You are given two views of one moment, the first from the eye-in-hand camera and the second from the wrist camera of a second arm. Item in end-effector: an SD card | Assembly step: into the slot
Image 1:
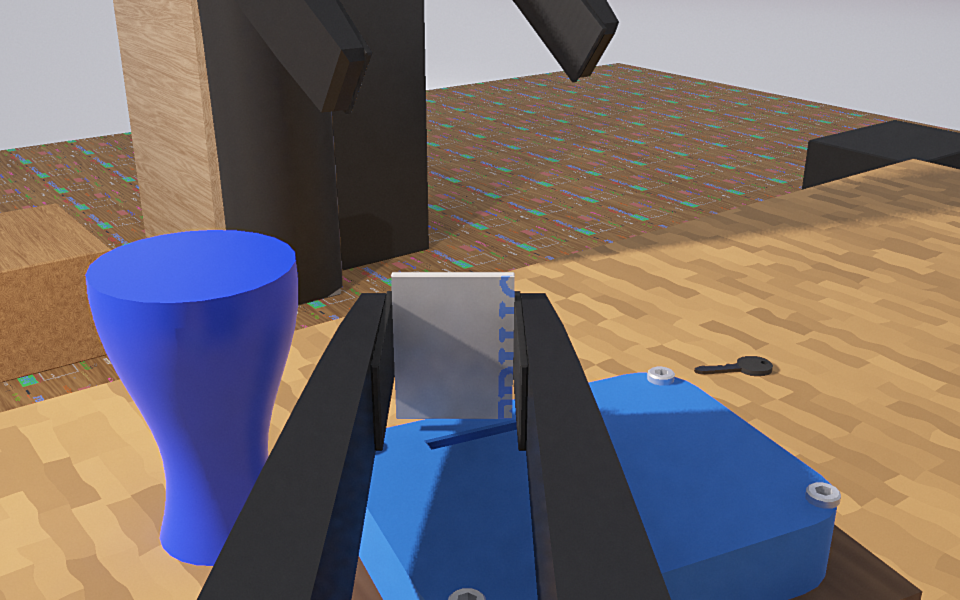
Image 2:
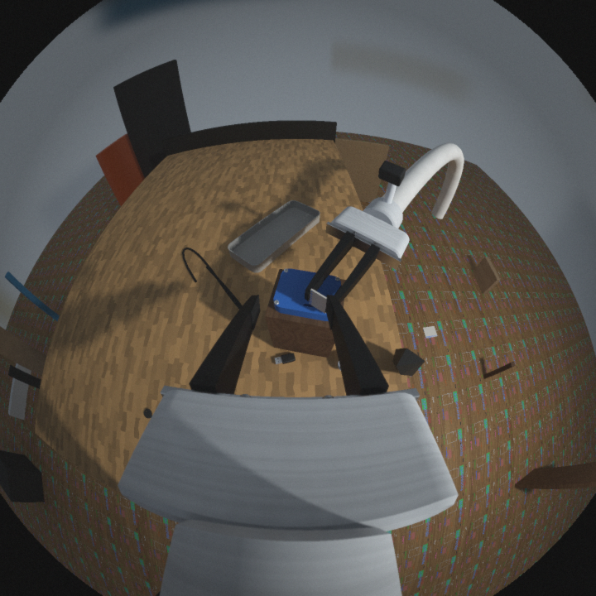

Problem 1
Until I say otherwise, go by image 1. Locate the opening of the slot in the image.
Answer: x=485, y=431
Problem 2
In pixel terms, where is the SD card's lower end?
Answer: x=454, y=416
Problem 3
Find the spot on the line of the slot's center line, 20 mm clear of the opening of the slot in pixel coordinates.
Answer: x=485, y=345
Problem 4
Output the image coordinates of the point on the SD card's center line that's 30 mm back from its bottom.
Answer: x=453, y=283
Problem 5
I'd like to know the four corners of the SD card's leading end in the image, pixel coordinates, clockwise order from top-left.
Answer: x=397, y=414, x=511, y=414, x=512, y=419, x=396, y=419
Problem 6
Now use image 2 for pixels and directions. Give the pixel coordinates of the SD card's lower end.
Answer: x=317, y=308
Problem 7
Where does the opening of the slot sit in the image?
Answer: x=313, y=306
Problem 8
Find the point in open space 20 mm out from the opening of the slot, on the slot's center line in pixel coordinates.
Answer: x=314, y=297
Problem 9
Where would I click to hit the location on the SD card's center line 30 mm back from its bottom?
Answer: x=319, y=295
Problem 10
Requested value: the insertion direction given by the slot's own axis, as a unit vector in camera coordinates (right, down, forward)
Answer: [-0.01, 0.52, 0.85]
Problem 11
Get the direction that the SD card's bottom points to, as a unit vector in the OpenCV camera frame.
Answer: [-0.01, 0.52, 0.85]
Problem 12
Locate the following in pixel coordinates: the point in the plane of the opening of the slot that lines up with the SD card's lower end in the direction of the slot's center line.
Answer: x=317, y=309
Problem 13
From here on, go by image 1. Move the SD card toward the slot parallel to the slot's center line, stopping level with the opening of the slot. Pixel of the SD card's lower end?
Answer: x=454, y=429
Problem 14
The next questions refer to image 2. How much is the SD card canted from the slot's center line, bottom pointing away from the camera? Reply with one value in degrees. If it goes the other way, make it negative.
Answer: 0.0
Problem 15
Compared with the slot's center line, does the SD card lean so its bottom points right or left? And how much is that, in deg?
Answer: 0.0°
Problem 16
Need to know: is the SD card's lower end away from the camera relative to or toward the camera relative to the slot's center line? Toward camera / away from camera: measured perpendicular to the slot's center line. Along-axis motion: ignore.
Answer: Toward
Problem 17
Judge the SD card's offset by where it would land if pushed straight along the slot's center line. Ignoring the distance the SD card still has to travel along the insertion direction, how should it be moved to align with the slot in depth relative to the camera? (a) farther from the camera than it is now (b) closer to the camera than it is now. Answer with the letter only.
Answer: a
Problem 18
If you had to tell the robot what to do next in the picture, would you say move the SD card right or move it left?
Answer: I'd say move it left.
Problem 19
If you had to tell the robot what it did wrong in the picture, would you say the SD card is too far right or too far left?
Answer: I'd say it's too far right.
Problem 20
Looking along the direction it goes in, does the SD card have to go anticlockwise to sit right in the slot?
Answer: Yes
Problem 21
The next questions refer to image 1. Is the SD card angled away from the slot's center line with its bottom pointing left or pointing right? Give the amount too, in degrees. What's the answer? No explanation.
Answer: 0.0°
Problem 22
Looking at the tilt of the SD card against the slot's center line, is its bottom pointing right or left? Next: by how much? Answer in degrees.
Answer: 0.0°
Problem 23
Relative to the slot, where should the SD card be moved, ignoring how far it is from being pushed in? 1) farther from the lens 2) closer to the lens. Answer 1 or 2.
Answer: 2
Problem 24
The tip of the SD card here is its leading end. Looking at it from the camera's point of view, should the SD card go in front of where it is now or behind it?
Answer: front
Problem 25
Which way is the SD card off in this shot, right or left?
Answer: It's off to the left.
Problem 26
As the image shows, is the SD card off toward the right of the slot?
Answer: No
